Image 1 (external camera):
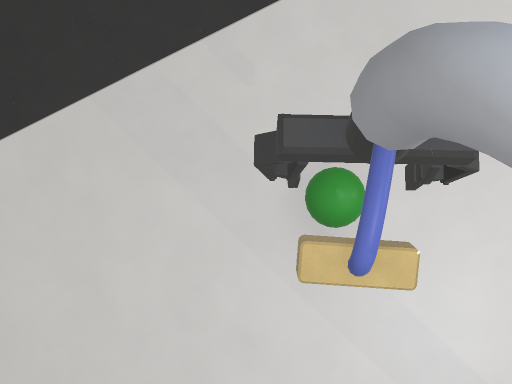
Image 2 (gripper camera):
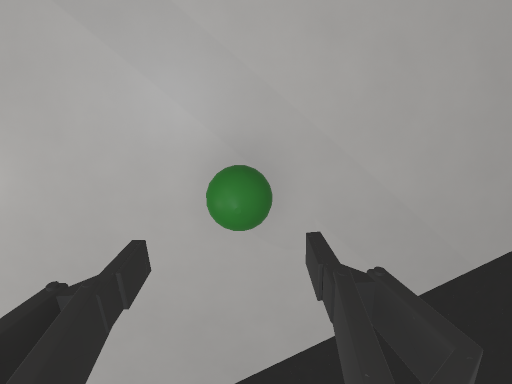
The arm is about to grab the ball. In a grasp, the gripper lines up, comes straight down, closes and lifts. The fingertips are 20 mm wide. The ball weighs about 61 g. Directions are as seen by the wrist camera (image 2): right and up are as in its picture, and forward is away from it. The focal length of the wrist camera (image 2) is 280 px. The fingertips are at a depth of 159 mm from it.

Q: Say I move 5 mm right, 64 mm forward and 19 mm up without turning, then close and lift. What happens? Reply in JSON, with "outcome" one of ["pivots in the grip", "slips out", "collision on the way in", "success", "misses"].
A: {"outcome": "slips out"}
